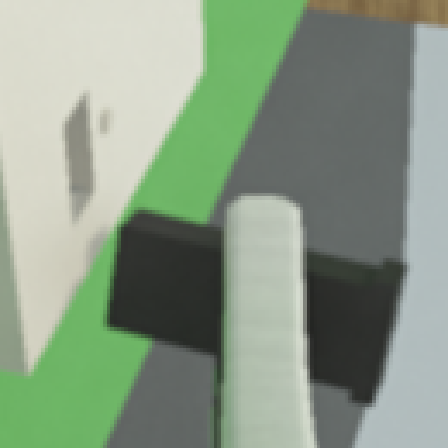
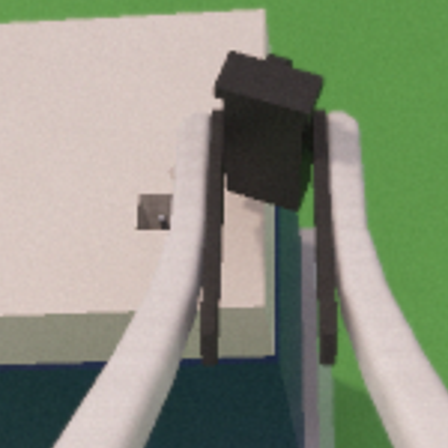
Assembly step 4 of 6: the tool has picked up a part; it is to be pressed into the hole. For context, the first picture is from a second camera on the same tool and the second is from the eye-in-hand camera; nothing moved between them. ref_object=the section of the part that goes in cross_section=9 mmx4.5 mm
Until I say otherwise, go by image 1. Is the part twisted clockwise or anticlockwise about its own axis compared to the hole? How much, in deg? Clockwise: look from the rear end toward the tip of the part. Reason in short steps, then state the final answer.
Across its tip, its midline runs from (111, 317) to (126, 215)
Matched to the hole, that would run from (117, 308) to (120, 223)
So it's rolled about 19° clockwise
Final answer: 19° clockwise
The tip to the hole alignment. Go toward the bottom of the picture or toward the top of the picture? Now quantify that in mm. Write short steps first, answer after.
Tip at (118, 266), hole at (79, 158)
Gap along the axis ≈ 1.8 mm
Pushed straight in, it lands at (97, 263)
Its miss has a component of 99.4 px toward the bottom of the picture
Scale that way ≈ 12.81 px/mm
Offset = 99.4 / 12.81 = 7.8 mm
Final answer: 7.8 mm up
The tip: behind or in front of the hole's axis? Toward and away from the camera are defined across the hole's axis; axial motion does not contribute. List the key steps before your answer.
Image 1: tip at (118, 266), hole at (79, 158)
Image 2: tip at (268, 187), hole at (175, 210)
Let g be the gap along the axis, d the offset away from image 1's camera, and s the offset downward in image 1
s ≈ 7.8 mm
In image 1 it looks 4.5 mm out along the axis: 0.94 g + 0.33 d - 0.01 s = 4.5
In image 2 it looks 11.4 mm across the axis (right is positive): 0.85 d + 0.53 s = 11.4
Solving: g = 1.9 mm, d = 8.5 mm
Final answer: Behind
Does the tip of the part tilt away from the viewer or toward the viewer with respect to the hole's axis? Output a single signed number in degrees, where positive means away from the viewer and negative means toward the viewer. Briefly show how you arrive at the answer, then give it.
If it were straight, the part would be seen about 73° from end-on
It's seen about 76° from end-on
Its rear end leans 76 - 73 = 3° away from the viewer, so its tip points toward the viewer
Final answer: -3
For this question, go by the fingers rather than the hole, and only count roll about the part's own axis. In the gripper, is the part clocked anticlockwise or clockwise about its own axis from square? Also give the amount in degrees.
19° clockwise
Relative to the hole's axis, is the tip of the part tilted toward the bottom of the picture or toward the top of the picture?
Up
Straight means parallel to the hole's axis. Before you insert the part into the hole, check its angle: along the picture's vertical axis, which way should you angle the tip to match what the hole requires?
Down
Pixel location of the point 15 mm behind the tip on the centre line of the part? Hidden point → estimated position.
(298, 312)
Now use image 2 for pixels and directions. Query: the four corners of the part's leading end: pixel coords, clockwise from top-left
(239, 161), (310, 182), (298, 213), (227, 192)
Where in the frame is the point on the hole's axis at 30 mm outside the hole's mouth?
(130, 69)
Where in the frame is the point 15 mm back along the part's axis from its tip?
(268, 120)
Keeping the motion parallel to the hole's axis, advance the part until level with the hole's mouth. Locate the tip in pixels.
(270, 194)
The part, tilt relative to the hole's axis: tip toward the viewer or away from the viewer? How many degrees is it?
1° away
